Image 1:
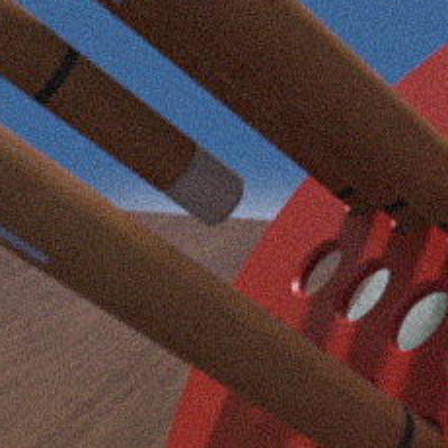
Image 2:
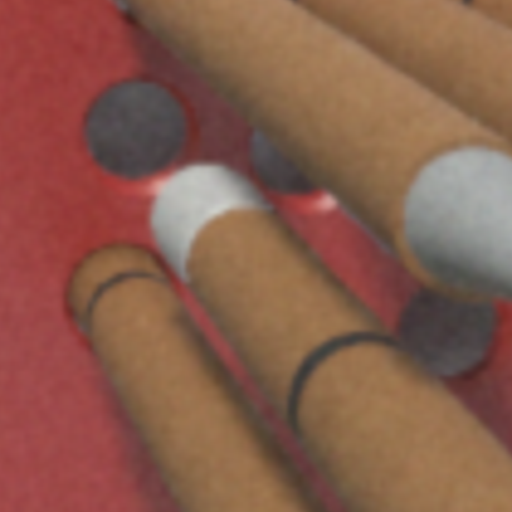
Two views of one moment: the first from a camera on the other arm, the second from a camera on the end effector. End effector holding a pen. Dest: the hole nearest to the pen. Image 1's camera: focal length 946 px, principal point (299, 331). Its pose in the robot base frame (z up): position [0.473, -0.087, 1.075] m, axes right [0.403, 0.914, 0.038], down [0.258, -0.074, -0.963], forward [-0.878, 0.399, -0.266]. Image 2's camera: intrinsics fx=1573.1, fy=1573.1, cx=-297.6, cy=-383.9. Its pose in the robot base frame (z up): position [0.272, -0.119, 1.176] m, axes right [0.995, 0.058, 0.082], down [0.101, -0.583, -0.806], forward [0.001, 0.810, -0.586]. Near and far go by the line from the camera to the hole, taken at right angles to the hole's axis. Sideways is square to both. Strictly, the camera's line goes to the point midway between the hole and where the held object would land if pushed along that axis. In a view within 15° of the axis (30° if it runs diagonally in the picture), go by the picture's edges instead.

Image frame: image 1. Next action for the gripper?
It's lined up and straight, so slide it straight in.
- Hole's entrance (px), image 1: (316, 268)
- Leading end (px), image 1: (227, 204)
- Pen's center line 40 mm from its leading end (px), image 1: (23, 51)
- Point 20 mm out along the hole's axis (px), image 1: (231, 204)
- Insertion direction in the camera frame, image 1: [0.72, 0.50, 0.48]
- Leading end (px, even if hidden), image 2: (204, 216)
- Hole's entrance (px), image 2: (140, 136)
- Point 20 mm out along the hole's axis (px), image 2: (201, 209)
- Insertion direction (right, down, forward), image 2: [0.00, 0.00, 1.00]
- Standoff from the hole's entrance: 20.6 mm
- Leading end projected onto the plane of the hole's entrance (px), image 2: (140, 140)
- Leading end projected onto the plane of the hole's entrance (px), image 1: (315, 270)
